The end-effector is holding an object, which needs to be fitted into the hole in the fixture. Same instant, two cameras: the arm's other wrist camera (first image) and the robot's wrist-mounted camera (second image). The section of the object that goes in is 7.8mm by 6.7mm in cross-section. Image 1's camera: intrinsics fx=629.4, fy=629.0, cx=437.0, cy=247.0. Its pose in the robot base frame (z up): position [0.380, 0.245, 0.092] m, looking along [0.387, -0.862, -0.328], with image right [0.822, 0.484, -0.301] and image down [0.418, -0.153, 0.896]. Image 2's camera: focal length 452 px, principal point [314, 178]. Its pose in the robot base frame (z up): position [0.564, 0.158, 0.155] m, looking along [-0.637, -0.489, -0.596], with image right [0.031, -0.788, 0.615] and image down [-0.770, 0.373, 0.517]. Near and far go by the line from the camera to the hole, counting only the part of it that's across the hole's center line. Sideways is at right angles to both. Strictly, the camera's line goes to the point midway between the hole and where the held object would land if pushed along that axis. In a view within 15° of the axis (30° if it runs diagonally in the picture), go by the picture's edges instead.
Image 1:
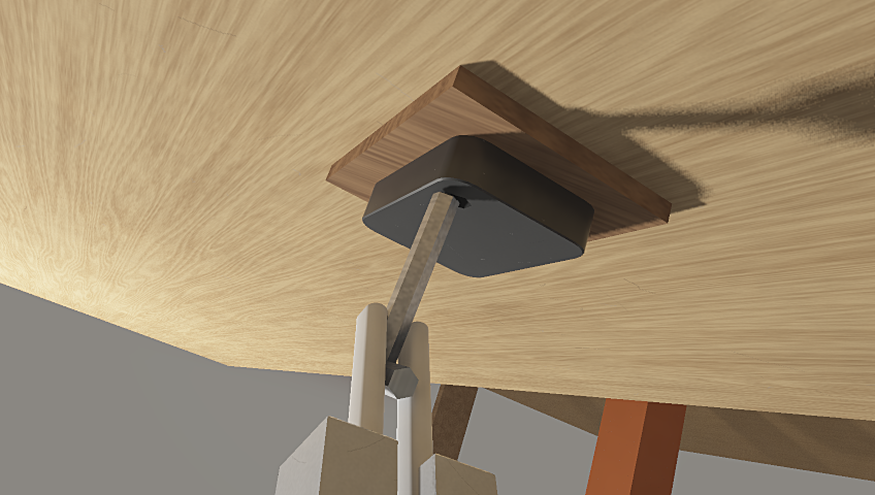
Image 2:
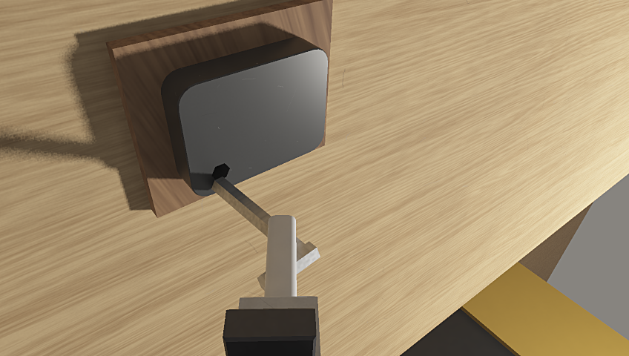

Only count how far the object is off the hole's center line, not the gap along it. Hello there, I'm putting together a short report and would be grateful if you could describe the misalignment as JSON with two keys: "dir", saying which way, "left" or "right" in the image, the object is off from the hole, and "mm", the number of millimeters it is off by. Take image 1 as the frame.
{"dir": "left", "mm": 3.1}
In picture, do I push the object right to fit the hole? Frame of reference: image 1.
Yes
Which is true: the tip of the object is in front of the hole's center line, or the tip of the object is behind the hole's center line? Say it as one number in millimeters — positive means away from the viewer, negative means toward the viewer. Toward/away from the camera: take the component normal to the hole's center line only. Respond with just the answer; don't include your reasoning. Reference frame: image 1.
-3.8
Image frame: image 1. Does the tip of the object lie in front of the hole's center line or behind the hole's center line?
in front
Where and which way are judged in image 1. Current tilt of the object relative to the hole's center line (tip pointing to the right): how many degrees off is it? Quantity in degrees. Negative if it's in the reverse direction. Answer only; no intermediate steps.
3
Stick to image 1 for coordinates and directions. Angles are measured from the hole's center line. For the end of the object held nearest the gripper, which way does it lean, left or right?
left
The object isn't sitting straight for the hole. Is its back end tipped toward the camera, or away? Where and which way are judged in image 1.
Away
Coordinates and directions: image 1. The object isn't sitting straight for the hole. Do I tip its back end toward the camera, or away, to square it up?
Toward
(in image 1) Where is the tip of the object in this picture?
[447, 196]
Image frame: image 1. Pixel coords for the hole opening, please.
[457, 201]
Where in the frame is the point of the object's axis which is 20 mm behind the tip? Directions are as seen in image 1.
[420, 262]
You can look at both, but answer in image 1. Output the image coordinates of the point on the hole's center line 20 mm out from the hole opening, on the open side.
[435, 265]
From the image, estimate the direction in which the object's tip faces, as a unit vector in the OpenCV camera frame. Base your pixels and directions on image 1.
[0.36, -0.90, 0.24]
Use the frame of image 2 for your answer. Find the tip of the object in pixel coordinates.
[218, 184]
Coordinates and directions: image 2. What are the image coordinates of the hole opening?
[220, 172]
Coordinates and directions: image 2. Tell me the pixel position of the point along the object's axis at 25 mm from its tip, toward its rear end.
[257, 216]
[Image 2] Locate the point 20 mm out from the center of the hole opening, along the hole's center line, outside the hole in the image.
[246, 198]
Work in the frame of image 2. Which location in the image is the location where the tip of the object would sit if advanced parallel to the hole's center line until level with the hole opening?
[217, 182]
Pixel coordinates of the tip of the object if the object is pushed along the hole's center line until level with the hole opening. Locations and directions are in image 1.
[448, 192]
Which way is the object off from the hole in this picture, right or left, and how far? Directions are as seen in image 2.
Left, 4.0 mm
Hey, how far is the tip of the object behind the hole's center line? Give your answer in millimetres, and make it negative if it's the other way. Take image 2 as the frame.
2.9
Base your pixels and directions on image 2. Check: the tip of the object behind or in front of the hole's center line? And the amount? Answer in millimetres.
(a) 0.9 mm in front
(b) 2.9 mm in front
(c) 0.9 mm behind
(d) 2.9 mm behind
d
